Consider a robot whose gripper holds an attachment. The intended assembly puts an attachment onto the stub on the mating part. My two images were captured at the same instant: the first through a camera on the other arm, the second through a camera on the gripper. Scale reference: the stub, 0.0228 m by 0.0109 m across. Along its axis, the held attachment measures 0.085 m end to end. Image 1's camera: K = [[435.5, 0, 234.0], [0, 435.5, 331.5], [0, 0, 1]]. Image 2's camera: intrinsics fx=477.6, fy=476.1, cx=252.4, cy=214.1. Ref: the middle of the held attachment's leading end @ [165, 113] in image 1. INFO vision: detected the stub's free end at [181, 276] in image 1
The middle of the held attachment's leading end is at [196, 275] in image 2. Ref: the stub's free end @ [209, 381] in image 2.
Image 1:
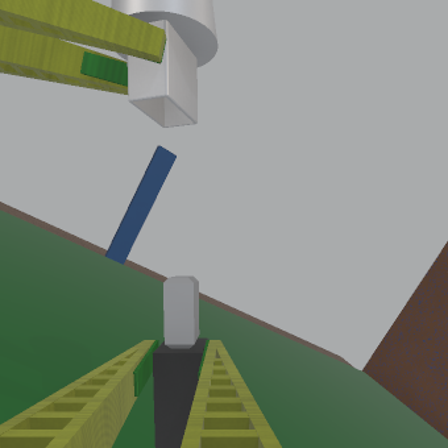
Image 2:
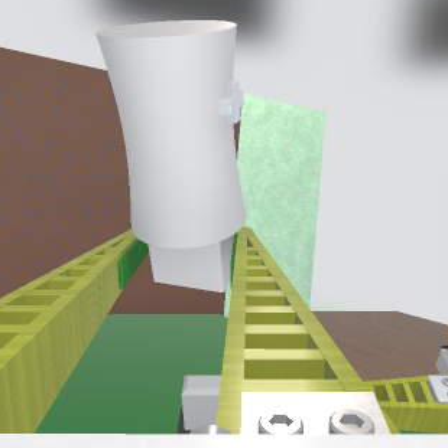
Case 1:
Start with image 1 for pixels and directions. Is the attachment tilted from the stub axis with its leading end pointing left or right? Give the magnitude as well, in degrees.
0°
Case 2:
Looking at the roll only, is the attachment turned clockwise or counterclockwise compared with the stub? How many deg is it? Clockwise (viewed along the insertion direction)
18° clockwise
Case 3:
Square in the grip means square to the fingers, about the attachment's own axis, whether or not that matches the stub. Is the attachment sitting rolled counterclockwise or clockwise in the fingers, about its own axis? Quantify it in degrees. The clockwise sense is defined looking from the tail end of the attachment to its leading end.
18° clockwise
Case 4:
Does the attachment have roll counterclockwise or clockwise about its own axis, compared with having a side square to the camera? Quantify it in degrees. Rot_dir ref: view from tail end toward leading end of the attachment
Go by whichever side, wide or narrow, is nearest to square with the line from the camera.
26° clockwise
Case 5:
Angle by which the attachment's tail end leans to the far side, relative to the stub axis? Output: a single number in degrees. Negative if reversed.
3
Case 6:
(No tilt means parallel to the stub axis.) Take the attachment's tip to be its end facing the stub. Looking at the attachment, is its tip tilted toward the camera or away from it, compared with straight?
toward
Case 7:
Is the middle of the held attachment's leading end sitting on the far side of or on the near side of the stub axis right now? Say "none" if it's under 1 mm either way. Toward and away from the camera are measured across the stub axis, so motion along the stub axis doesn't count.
far side
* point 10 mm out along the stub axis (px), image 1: [181, 250]
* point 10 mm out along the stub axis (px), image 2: [208, 364]
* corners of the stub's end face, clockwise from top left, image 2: [188, 375], [231, 375], [230, 388], [186, 388]
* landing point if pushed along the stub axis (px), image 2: [203, 391]
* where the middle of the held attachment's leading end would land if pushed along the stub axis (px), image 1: [168, 276]
